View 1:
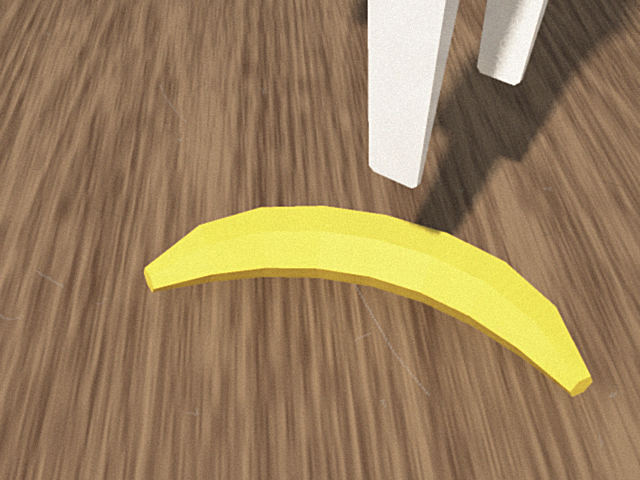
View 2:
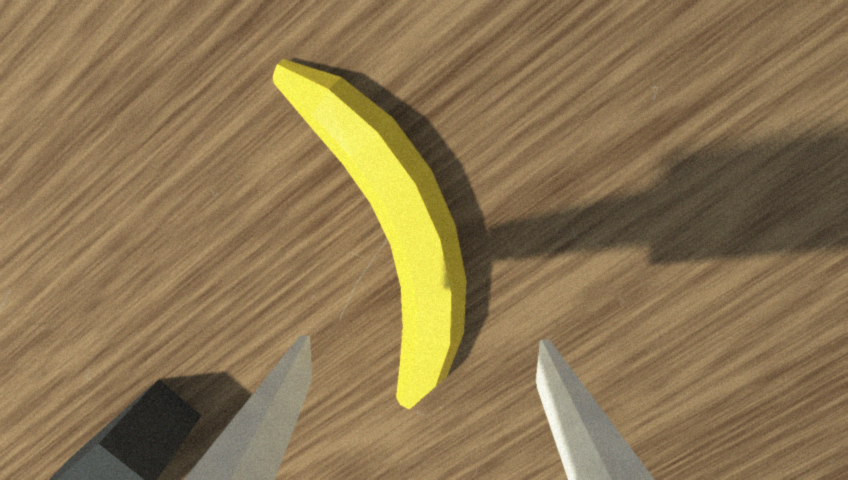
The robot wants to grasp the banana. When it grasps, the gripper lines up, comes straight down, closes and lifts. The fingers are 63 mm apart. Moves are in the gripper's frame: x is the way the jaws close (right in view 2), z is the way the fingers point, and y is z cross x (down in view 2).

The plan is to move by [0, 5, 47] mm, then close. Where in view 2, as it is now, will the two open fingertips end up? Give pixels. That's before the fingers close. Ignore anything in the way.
[339, 302] and [508, 304]

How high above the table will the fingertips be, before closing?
25 mm

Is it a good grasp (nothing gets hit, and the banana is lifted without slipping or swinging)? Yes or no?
No
